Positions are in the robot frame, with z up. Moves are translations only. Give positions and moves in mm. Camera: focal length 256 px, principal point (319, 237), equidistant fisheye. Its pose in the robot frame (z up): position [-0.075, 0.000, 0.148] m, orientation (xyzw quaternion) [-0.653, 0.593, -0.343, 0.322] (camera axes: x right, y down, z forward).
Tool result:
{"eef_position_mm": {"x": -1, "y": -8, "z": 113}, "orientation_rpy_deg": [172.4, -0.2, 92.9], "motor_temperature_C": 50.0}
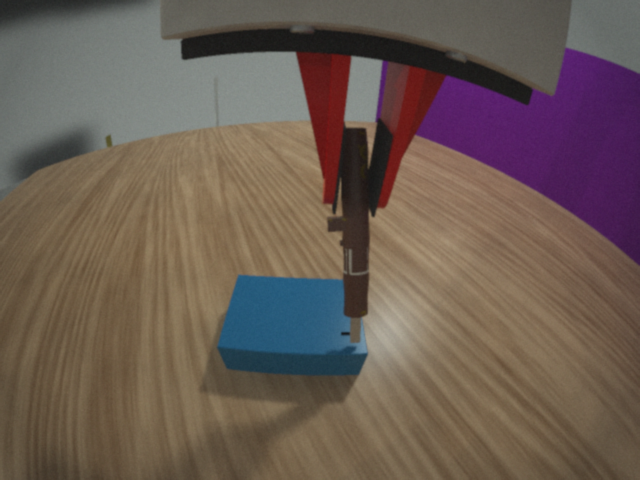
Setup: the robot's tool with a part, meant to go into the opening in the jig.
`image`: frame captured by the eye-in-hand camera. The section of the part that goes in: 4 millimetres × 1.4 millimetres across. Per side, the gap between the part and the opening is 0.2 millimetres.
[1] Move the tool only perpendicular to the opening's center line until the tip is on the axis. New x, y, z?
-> {"x": 4, "y": -5, "z": 113}
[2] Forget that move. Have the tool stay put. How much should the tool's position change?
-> {"x": 0, "y": 0, "z": 0}
